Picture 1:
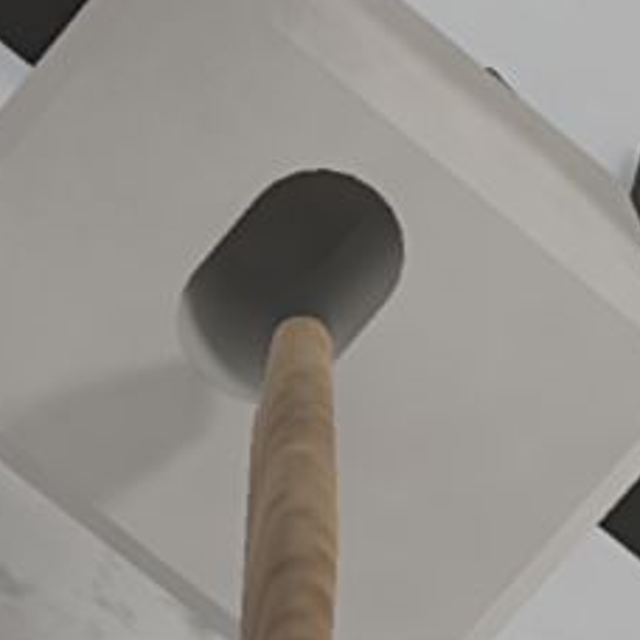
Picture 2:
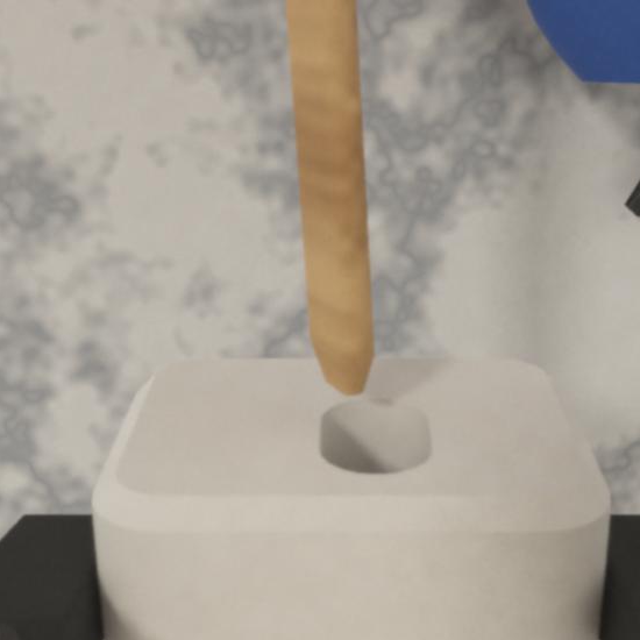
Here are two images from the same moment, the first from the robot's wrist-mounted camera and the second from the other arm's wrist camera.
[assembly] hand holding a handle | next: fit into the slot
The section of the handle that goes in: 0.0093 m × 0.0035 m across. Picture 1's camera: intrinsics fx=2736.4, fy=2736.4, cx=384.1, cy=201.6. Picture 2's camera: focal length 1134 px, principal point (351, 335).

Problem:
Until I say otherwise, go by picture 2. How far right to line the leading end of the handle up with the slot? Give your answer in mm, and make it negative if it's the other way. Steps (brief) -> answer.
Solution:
Leading end at (344, 385), slot at (375, 433)
Gap along the axis ≈ 3.5 mm
Pushed straight in, it lands at (344, 419)
Its miss has a component of 30.8 px left
Scale that way ≈ 10.59 px/mm
Offset = 30.8 / 10.59 = 2.9 mm
Final answer: 2.9
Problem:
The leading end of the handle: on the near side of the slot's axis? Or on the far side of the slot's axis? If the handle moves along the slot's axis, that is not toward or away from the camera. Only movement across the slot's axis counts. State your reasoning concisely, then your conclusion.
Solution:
Picture 2: leading end at (344, 385), slot at (375, 433)
Picture 1: leading end at (291, 369), slot at (290, 287)
Let g be the gap along the axis, d the offset away from picture 2's camera, and s the offset to the right in picture 2
s ≈ -2.9 mm
In picture 2 it looks 4.5 mm out along the axis: 0.9 g + 0.43 d + 0.01 s = 4.5
In picture 1 it looks 4.9 mm out along the axis: 0.23 g + 0.83 d - 0.5 s = 4.9
Solving: g = 3.5 mm, d = 3.2 mm
Final answer: far side
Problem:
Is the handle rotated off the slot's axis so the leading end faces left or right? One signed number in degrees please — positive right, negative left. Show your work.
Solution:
Leading end at (344, 385)
30 mm back along its center line: (323, 61)
If it were straight, that would be at (343, 61)
The difference has a component of 19.7 px left
At about 11.7 px/mm, that's 19.7 / 11.7 = 1.7 mm
Its tail end leans asin(1.7 / 30) = 3° that way, so its leading end points right
Final answer: 3
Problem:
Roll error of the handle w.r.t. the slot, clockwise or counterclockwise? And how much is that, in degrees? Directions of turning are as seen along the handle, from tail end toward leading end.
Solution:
counterclockwise, 27°
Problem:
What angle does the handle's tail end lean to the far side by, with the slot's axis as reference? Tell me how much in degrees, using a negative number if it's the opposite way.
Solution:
1
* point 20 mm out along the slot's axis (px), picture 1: (276, 372)
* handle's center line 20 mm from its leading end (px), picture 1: (289, 485)
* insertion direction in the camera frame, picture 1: [0.00, -0.20, 0.98]
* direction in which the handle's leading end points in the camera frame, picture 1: [-0.03, -0.25, 0.97]
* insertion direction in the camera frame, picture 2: [0.00, 0.93, 0.36]
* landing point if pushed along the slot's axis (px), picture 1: (293, 354)
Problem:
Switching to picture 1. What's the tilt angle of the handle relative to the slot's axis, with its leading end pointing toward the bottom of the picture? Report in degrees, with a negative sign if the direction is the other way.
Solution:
-3
